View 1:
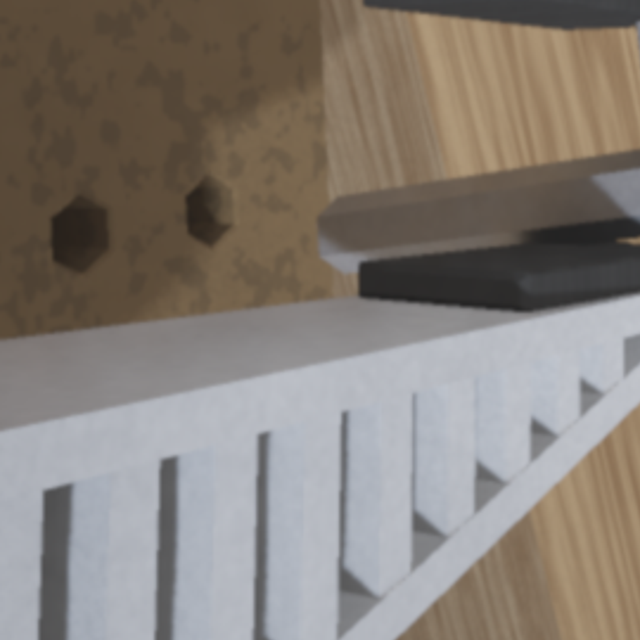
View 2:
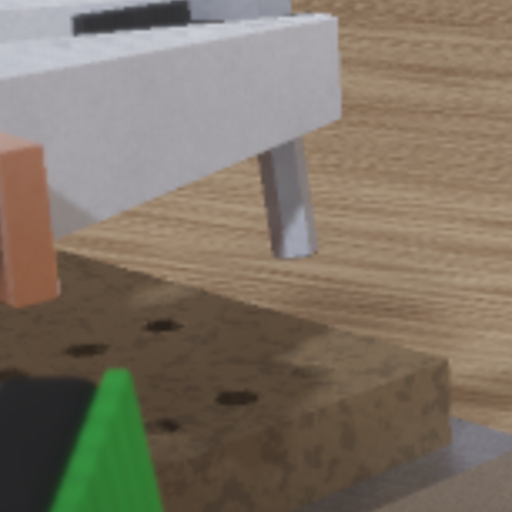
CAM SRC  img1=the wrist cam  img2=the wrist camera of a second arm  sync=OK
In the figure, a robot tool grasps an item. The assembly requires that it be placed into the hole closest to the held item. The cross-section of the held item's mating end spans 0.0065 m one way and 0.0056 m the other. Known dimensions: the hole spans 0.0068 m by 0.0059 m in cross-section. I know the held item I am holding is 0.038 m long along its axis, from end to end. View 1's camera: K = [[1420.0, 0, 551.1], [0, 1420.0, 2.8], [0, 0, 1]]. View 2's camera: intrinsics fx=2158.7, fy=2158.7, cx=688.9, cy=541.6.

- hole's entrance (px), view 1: [212, 210]
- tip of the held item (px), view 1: [337, 235]
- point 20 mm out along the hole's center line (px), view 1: [376, 218]
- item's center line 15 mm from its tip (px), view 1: [478, 215]
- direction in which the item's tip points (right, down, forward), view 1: [-0.83, 0.19, 0.53]
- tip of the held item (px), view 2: [296, 255]
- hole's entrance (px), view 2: [312, 369]
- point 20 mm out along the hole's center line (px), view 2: [305, 237]
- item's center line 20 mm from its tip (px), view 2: [275, 113]
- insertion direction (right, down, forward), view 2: [-0.02, 0.91, 0.41]
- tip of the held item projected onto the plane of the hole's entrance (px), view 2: [303, 376]
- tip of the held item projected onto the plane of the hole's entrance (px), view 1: [189, 226]
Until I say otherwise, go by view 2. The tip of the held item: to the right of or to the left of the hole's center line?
left
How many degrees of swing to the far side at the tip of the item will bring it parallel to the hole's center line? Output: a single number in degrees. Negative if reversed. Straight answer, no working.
6.6
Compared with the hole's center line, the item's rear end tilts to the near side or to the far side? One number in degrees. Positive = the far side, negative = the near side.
6.6
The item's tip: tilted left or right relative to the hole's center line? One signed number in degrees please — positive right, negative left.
5.1
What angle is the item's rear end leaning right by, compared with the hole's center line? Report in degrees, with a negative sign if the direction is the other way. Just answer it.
-5.1
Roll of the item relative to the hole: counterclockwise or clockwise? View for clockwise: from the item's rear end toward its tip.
clockwise
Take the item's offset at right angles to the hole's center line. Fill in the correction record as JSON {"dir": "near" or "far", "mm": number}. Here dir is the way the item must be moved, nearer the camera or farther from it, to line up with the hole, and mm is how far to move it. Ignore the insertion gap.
{"dir": "far", "mm": 2.8}
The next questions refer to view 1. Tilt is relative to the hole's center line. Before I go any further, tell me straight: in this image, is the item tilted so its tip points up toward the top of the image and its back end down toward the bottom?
No
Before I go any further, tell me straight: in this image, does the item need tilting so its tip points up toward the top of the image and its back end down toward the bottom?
Yes
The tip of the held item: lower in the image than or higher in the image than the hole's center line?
lower
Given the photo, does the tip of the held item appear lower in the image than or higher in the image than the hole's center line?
lower
